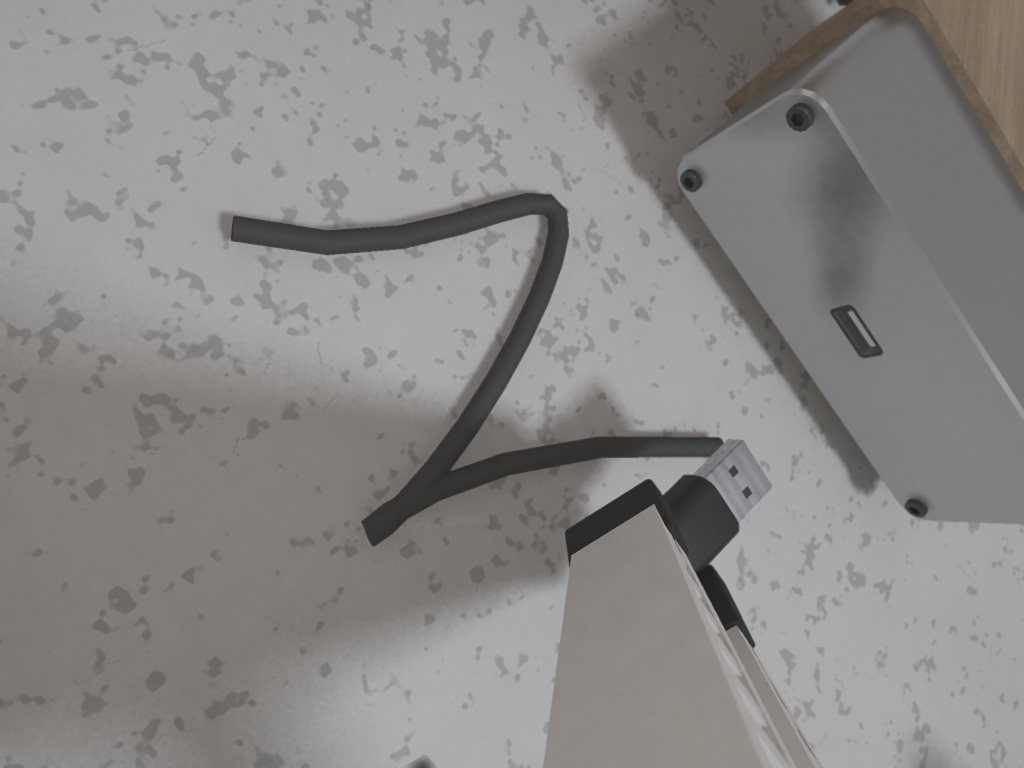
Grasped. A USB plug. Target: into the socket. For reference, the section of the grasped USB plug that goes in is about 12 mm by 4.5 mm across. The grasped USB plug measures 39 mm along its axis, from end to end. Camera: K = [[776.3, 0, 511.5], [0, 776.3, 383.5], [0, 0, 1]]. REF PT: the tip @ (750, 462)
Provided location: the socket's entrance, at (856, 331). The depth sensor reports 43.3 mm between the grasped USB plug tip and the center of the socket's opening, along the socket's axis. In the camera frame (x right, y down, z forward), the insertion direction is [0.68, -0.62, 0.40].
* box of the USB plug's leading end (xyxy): [728, 438, 773, 486]
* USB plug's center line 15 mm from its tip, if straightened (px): (706, 514)
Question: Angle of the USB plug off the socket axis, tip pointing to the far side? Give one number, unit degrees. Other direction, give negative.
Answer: -3
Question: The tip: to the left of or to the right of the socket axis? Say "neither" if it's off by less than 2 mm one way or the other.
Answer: neither
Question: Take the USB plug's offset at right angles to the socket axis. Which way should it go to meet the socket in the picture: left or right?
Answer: Left
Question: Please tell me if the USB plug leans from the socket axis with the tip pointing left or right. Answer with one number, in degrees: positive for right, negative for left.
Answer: 3
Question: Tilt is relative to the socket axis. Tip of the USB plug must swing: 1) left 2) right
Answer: 1
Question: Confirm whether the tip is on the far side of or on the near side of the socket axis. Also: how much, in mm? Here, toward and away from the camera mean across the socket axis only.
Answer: 0.3 mm to the near side
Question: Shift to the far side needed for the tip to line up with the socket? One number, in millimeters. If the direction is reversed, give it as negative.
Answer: 0.3
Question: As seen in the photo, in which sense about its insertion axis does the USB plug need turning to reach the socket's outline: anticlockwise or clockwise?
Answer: anticlockwise
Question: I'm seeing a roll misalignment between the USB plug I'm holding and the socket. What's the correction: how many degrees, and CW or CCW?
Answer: 4° CCW
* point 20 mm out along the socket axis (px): (808, 387)
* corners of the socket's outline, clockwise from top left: (833, 312), (850, 307), (879, 351), (862, 355)
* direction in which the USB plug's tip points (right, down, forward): [0.72, -0.60, 0.34]
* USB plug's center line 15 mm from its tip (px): (702, 512)
